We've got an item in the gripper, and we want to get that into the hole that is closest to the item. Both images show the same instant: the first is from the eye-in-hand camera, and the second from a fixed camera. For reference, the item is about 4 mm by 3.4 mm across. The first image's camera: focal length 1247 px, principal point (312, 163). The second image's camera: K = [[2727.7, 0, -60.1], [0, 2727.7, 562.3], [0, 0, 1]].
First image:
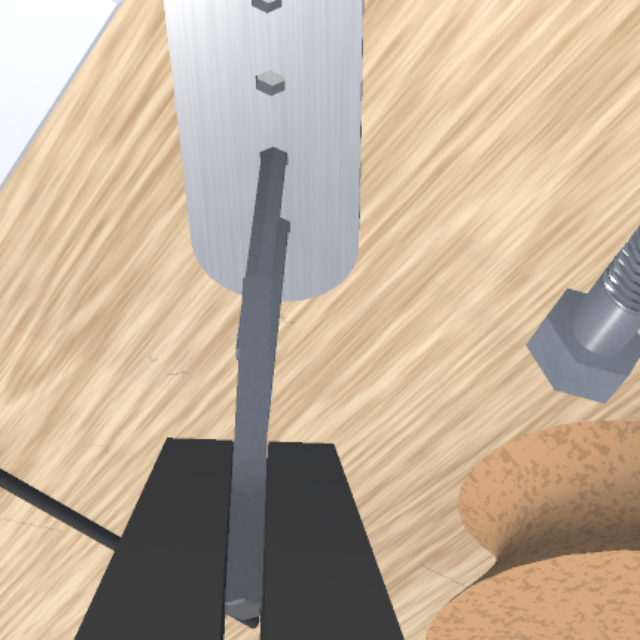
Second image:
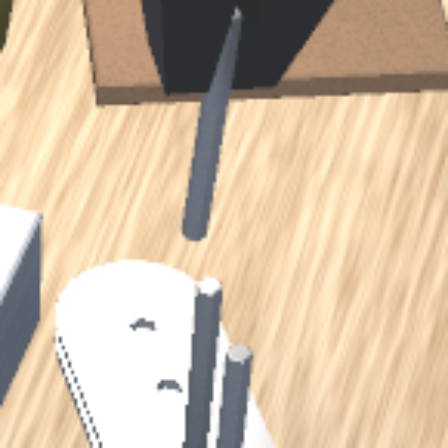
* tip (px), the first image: (257, 283)
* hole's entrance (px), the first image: (270, 83)
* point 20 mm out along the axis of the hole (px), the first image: (256, 183)
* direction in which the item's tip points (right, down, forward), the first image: [0.00, -0.68, 0.74]
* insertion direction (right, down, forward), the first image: [0.06, -0.68, 0.73]
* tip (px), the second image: (193, 234)
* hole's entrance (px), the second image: (168, 388)
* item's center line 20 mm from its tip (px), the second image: (210, 130)
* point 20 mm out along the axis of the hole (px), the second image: (175, 299)
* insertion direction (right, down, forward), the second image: [0.01, 0.64, 0.77]
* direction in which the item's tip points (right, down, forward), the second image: [-0.05, 0.65, 0.76]
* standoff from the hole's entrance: 35.1 mm
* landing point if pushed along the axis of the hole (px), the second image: (180, 395)
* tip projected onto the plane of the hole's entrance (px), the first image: (280, 93)
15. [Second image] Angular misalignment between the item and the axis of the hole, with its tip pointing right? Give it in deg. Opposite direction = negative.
-3
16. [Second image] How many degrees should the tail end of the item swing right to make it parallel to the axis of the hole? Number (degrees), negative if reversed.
-3
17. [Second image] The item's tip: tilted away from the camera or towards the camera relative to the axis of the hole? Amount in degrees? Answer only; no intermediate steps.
1° towards
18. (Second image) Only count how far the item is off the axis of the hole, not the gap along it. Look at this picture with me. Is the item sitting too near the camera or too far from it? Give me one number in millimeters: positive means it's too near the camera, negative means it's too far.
+1.3 mm
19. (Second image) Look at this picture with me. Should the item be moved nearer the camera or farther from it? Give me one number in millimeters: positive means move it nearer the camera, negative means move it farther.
-1.3 mm
